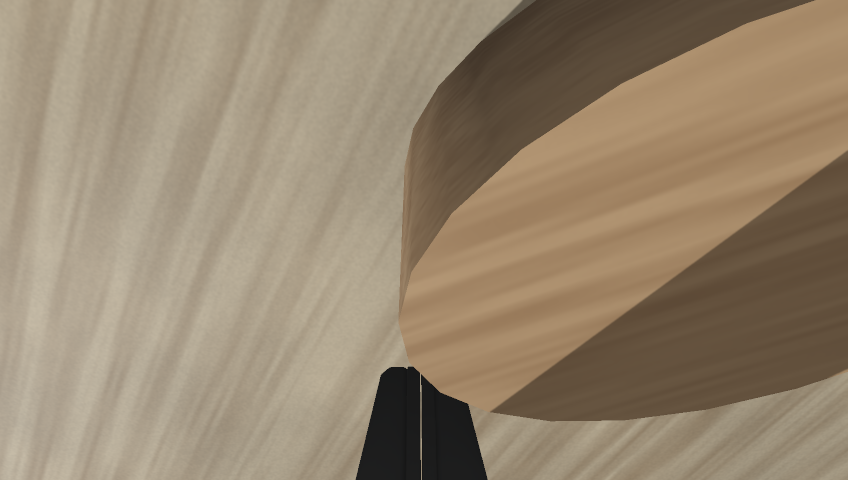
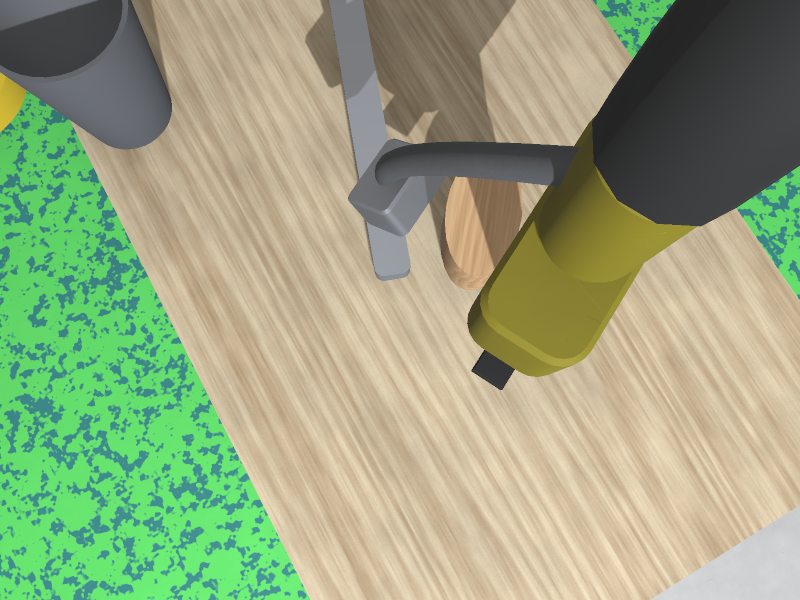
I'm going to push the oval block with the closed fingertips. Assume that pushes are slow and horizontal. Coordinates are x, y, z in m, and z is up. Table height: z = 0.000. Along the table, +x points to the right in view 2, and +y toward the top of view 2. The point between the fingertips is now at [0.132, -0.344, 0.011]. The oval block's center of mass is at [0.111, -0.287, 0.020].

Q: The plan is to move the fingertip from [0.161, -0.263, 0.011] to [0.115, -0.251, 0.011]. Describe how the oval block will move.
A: It slides, and turns counterclockwise by about 30° (seen from above).
